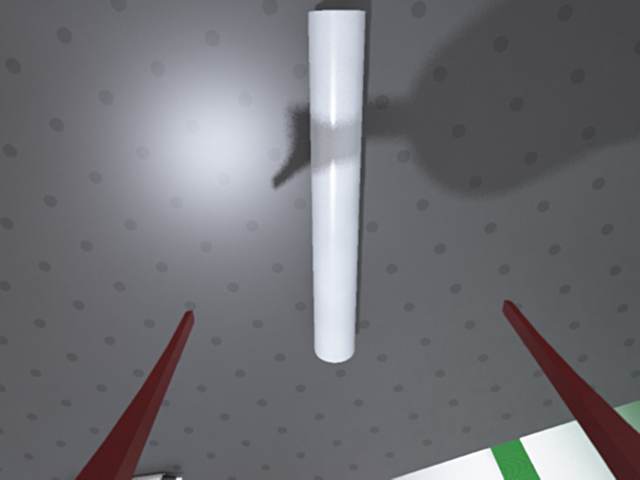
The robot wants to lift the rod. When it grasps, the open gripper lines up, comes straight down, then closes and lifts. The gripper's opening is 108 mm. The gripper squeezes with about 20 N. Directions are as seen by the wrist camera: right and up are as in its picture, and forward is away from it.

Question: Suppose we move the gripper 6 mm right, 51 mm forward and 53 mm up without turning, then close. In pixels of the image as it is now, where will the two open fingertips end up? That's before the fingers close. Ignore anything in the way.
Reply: [239, 182] and [469, 175]

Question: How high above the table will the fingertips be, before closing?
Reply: 21 mm

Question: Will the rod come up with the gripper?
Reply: No.
